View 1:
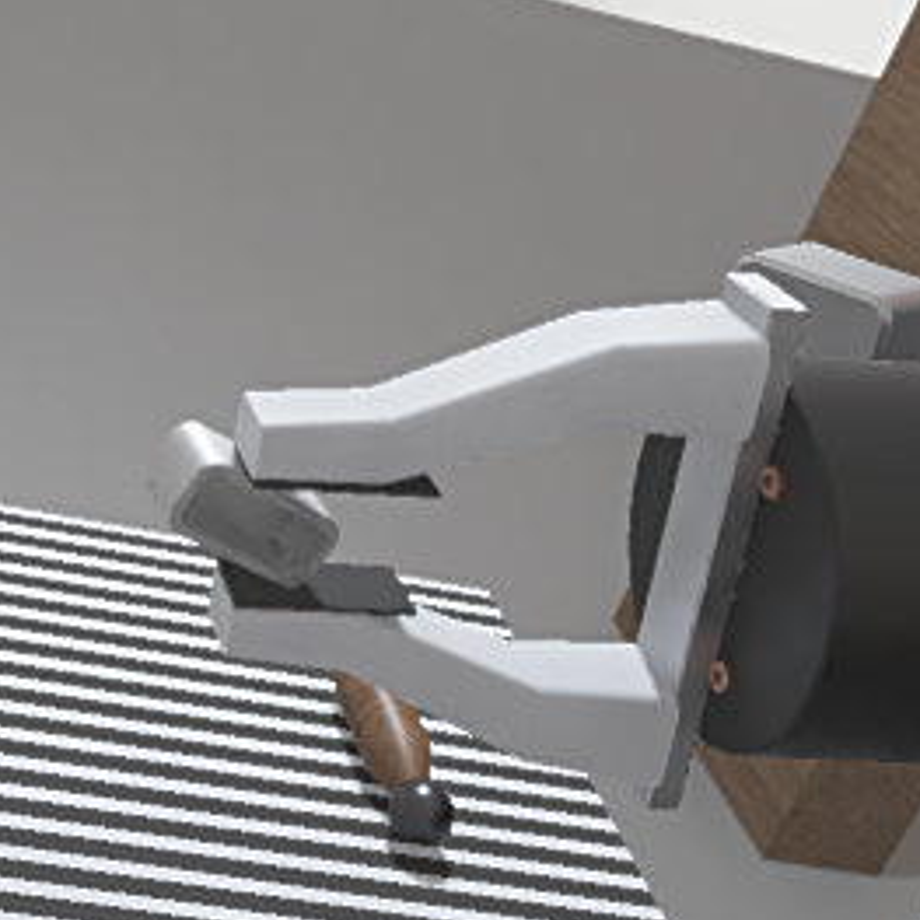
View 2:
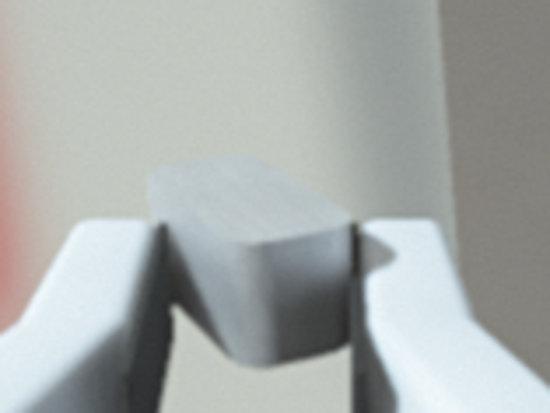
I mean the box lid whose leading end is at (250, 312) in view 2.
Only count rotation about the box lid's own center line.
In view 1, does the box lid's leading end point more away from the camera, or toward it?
Toward

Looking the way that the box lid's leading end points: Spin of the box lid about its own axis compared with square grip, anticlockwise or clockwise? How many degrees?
Anticlockwise, 27°
